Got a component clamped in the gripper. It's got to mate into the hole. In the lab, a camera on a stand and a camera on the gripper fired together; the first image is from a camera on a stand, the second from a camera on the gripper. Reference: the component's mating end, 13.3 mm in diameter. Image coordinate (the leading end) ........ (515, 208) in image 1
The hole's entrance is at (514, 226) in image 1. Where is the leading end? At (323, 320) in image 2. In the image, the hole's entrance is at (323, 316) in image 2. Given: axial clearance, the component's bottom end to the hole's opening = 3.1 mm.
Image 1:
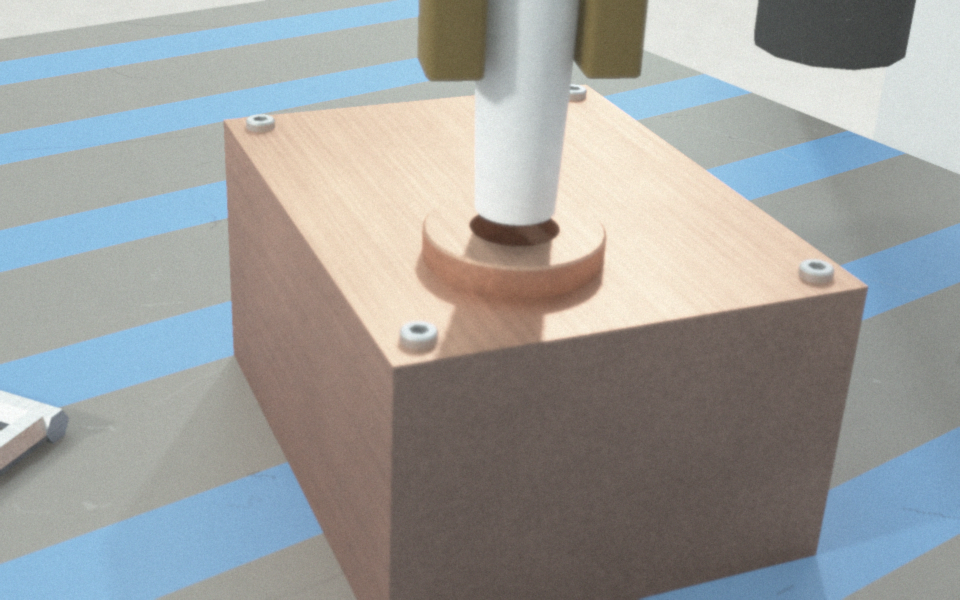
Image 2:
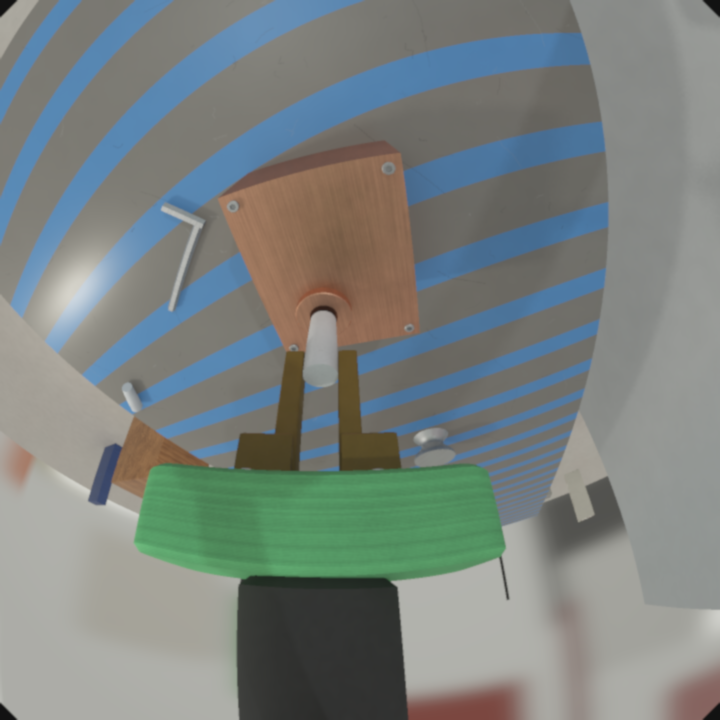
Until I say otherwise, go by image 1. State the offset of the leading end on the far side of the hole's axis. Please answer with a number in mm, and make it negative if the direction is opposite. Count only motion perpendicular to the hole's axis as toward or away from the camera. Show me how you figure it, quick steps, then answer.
Image 1: leading end at (515, 208), hole at (514, 226)
Image 2: leading end at (323, 320), hole at (323, 316)
Let g be the gap along the axis, d the offset away from image 1's camera, and s the offset to the right in image 1
s ≈ -0.1 mm
In image 1 it looks 2.8 mm out along the axis: 0.91 g + 0.42 d = 2.8
In image 2 it looks 2.0 mm out along the axis: 0.62 g - 0.78 d + 0.1 s = 2.0
Solving: g = 3.1 mm, d = -0.1 mm
Answer: -0.1
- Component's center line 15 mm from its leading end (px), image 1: (521, 111)
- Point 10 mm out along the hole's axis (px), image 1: (518, 164)
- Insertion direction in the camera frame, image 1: [-0.04, 0.89, 0.46]
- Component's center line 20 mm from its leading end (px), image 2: (321, 350)
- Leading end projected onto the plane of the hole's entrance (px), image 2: (323, 316)
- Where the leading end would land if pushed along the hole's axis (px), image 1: (514, 227)
